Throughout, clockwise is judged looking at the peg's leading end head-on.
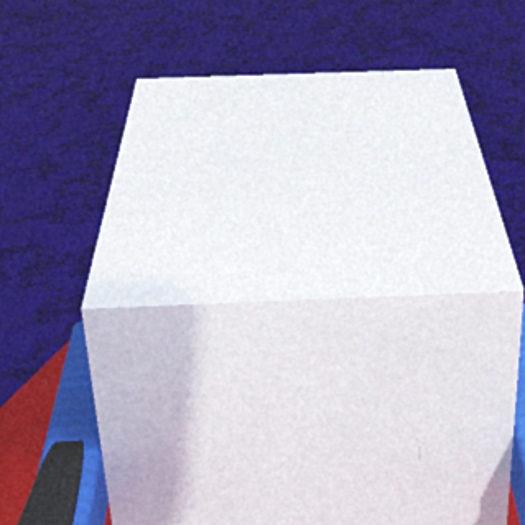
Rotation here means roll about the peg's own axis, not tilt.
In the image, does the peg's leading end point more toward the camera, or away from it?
away
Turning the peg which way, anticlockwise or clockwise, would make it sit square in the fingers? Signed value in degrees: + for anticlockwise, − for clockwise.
0.0
